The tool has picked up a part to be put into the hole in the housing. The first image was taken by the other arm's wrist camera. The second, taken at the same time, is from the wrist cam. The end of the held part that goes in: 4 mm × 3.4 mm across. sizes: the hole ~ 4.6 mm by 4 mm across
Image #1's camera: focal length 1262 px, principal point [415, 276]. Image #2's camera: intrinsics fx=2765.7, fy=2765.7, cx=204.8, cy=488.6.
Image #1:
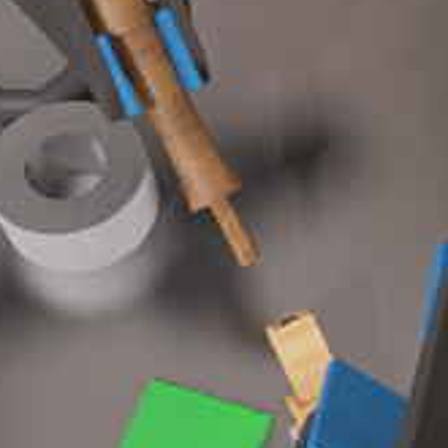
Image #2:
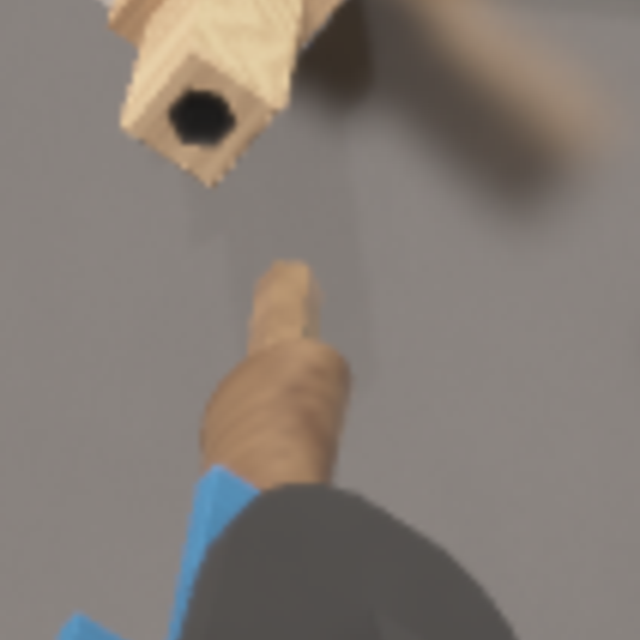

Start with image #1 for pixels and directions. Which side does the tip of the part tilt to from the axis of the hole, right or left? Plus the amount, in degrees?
Right, 2 degrees
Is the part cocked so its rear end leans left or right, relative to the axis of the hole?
Left
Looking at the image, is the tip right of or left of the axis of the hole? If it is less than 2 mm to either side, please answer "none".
none
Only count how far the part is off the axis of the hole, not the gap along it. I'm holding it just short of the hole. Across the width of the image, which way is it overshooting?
To the left.
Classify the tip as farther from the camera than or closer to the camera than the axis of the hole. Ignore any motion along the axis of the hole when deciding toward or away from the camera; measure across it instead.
Farther
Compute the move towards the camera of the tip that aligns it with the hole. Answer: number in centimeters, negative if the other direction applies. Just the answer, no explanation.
+0.78
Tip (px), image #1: [251, 261]
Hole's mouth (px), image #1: [287, 320]
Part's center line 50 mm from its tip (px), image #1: [122, 17]
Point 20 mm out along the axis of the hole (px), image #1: [241, 223]
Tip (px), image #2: [289, 286]
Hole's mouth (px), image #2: [201, 118]
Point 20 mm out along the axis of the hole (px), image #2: [163, 293]
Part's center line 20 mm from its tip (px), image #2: [268, 477]
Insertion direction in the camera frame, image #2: [0.11, -0.60, 0.79]
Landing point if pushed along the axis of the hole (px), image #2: [304, 185]
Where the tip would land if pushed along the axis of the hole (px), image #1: [277, 315]
